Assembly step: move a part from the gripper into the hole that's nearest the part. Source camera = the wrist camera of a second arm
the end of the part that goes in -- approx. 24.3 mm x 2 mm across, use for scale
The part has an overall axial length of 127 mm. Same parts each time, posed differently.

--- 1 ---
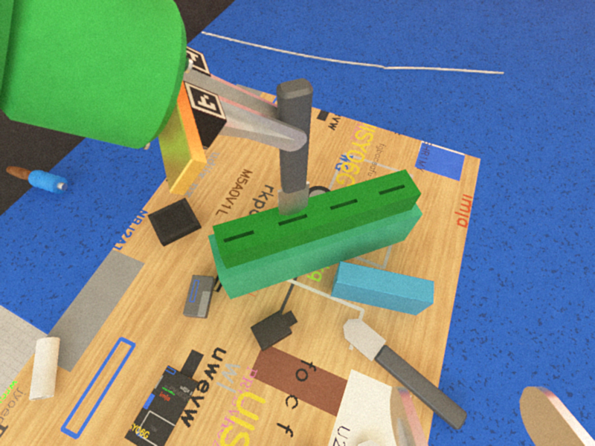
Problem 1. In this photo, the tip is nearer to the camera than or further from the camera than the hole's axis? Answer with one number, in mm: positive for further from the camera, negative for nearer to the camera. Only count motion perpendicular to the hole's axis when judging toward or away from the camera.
0
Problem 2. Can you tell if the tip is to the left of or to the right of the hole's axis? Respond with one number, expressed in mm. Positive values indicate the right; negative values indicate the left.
0
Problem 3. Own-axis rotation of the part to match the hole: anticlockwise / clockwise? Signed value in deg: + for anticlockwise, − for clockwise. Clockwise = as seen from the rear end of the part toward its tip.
0
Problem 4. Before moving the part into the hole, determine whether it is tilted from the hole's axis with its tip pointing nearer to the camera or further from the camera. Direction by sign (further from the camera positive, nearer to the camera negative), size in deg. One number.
0
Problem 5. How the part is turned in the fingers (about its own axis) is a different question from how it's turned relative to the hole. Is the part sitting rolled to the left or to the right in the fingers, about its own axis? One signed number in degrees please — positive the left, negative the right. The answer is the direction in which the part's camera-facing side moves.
0
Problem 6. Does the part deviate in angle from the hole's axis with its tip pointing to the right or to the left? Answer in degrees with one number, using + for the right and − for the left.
0
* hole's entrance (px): x=293, y=219
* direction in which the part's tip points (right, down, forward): [-0.02, 0.48, 0.88]

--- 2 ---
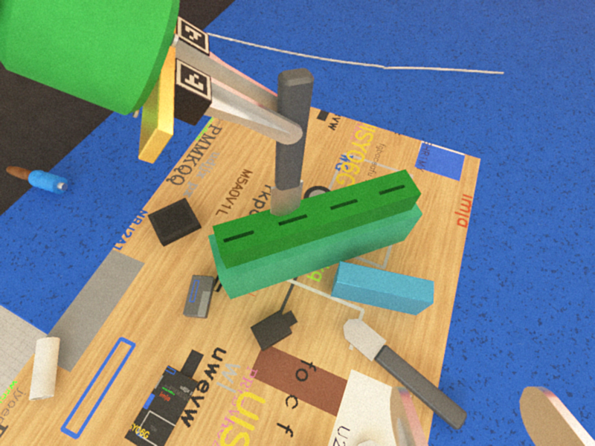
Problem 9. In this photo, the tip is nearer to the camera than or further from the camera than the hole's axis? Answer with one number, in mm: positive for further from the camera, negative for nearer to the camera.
-2
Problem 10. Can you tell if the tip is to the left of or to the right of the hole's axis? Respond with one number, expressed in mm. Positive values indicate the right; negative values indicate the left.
-7
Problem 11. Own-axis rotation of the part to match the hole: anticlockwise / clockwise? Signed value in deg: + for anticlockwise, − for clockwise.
0
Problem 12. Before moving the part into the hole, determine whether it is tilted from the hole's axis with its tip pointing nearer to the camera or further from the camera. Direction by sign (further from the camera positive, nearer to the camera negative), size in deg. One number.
-4
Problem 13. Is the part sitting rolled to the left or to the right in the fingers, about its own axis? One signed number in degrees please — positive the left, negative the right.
-11
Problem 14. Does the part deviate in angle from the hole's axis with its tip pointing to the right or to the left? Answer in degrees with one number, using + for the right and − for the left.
-3
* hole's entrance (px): x=293, y=219
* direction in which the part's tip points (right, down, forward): [-0.08, 0.54, 0.84]

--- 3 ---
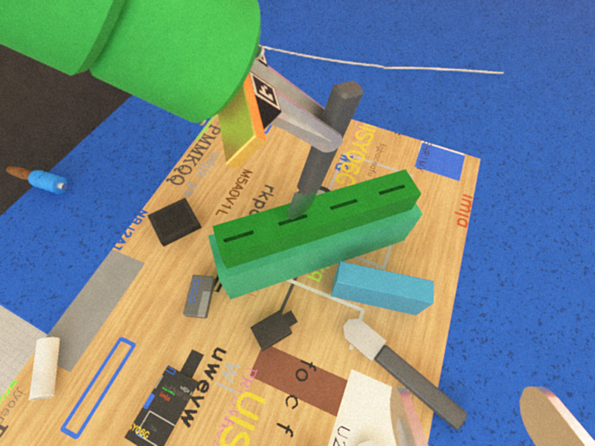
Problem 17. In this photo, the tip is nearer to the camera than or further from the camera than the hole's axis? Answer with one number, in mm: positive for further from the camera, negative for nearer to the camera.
0
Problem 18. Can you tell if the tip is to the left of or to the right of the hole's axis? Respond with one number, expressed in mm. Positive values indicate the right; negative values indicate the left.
3
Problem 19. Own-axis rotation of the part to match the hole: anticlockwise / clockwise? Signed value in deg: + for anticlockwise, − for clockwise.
-15
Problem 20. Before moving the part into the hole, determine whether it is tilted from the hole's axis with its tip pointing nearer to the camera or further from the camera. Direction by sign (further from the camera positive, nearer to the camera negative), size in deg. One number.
-5
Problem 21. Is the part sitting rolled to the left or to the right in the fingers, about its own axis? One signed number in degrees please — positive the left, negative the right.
-21
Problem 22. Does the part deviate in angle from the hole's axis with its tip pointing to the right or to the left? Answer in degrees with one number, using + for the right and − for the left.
-12
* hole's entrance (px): x=293, y=219
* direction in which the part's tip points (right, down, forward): [-0.23, 0.54, 0.81]

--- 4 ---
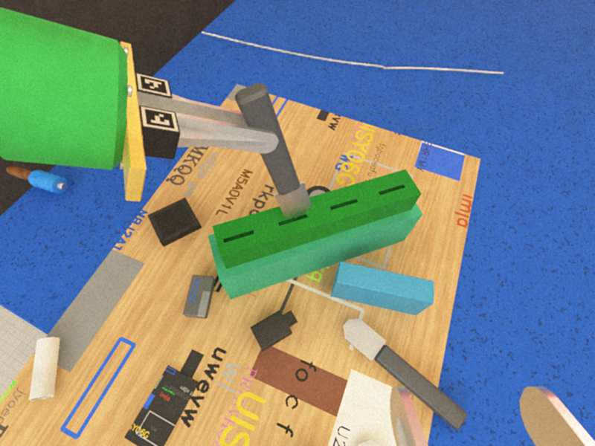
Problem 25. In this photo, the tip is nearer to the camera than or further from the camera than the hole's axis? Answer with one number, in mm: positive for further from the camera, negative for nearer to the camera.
2
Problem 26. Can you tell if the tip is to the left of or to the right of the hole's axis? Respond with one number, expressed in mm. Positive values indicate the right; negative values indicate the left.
6
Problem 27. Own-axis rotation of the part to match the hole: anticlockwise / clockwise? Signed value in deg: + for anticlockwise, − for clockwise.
0
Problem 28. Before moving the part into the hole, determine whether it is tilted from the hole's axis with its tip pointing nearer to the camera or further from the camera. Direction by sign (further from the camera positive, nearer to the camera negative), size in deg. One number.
-2
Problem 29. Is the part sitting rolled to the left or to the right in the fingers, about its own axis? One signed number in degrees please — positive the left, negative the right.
0
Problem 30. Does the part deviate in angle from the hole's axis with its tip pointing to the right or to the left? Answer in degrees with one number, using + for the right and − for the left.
14
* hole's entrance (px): x=293, y=219
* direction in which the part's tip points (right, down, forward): [0.22, 0.51, 0.83]

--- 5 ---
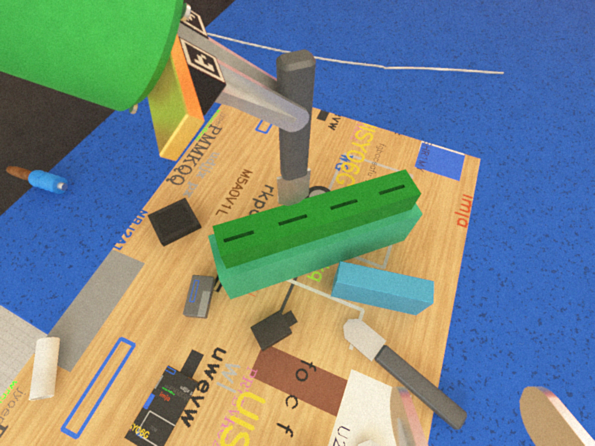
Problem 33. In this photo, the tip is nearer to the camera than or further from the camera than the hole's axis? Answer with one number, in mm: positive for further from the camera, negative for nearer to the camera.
0
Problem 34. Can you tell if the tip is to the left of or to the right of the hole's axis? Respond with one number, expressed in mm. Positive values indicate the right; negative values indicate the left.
0
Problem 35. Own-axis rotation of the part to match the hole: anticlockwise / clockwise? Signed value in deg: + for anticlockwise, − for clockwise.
0
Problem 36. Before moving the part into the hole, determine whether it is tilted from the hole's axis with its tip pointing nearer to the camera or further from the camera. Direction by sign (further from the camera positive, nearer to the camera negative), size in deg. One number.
0
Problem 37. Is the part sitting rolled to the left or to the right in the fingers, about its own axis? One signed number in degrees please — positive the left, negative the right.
0
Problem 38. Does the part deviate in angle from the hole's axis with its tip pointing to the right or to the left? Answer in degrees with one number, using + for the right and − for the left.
0
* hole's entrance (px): x=293, y=219
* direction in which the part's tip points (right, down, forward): [-0.02, 0.48, 0.88]

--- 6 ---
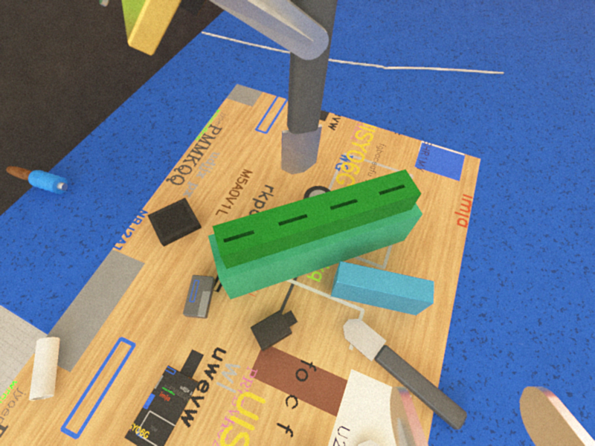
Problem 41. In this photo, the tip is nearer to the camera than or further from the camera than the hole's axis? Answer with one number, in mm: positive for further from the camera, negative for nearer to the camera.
1
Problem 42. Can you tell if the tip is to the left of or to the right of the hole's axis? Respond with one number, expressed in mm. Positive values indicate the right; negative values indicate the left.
3
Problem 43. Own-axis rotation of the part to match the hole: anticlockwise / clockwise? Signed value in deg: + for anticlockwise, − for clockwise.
2
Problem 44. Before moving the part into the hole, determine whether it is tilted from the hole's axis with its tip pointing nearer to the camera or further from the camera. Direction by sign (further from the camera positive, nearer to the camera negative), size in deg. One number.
-4
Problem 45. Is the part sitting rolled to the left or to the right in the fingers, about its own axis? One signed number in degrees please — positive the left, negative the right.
0
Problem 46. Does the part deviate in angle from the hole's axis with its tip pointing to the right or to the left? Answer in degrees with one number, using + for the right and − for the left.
-2
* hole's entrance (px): x=293, y=219
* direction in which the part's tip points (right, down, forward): [-0.07, 0.54, 0.84]

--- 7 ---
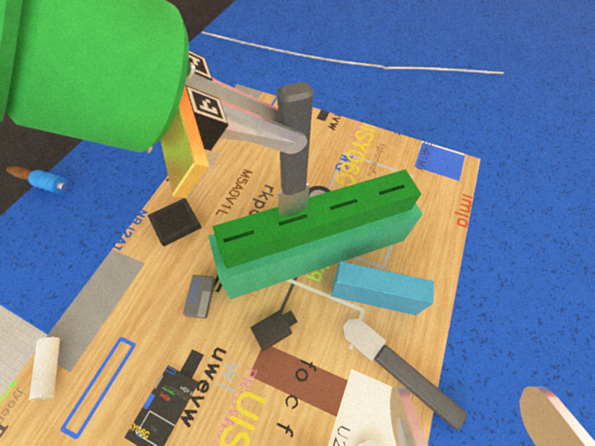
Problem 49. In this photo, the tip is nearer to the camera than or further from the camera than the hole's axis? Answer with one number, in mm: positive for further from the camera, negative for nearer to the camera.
0
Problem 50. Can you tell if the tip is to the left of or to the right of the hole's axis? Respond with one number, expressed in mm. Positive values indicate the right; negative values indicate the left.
0
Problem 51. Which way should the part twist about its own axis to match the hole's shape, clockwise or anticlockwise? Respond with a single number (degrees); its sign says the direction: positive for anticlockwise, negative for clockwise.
0
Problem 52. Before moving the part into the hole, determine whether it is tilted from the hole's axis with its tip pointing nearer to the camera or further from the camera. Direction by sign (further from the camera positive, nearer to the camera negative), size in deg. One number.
0
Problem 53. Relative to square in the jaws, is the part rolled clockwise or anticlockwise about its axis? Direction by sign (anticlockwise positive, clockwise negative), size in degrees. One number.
0
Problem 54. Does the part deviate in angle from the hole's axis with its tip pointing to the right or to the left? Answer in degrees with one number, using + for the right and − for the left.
0
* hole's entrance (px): x=293, y=219
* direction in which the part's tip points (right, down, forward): [-0.02, 0.48, 0.88]

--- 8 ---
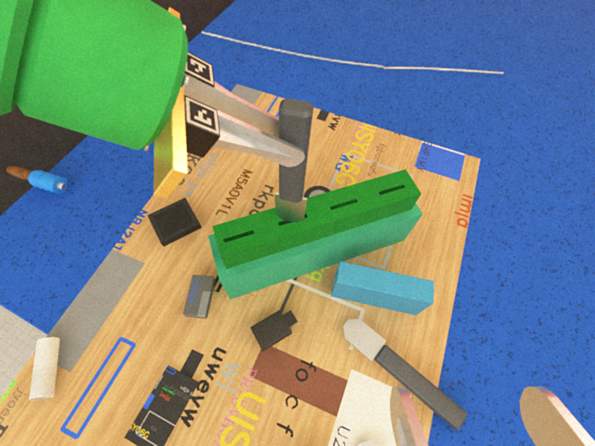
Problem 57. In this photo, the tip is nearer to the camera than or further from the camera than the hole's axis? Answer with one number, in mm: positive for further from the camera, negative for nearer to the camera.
-1
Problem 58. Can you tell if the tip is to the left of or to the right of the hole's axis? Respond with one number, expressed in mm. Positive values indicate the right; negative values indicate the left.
-3
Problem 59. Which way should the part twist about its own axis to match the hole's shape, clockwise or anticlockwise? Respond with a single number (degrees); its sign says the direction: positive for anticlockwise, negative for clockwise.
31
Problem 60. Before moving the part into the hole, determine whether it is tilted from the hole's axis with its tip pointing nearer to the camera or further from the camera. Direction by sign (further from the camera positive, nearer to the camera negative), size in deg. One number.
1
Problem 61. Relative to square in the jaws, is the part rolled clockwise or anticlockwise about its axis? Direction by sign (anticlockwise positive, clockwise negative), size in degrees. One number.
-22
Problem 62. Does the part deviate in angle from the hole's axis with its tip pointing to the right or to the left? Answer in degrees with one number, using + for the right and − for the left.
-2
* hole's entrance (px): x=293, y=219
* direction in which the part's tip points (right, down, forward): [-0.05, 0.47, 0.88]
